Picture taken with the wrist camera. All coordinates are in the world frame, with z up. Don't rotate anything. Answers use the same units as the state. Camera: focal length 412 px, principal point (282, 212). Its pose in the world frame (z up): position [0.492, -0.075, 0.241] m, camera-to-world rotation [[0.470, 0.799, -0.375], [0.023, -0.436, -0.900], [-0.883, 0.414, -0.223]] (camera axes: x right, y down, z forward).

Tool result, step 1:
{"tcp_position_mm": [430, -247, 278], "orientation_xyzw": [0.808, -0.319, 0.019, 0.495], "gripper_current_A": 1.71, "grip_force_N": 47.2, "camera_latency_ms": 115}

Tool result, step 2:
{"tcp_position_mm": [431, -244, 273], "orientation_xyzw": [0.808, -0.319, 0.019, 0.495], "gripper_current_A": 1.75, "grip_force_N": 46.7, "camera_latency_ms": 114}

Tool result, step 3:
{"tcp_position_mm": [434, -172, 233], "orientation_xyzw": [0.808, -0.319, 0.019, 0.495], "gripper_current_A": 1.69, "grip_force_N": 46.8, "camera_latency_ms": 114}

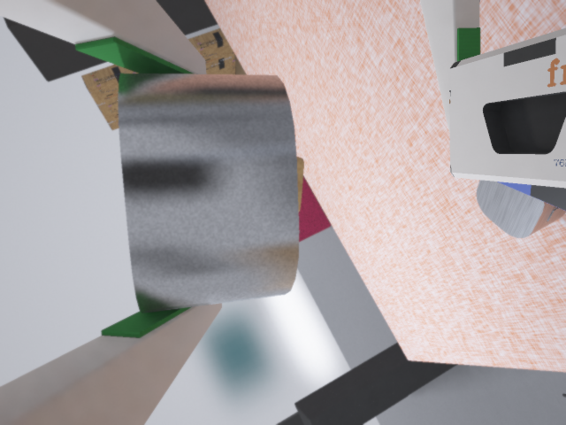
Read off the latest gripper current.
1.69 A
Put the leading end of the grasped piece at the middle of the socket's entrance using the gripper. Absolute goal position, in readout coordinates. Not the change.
[450, -167, 168]
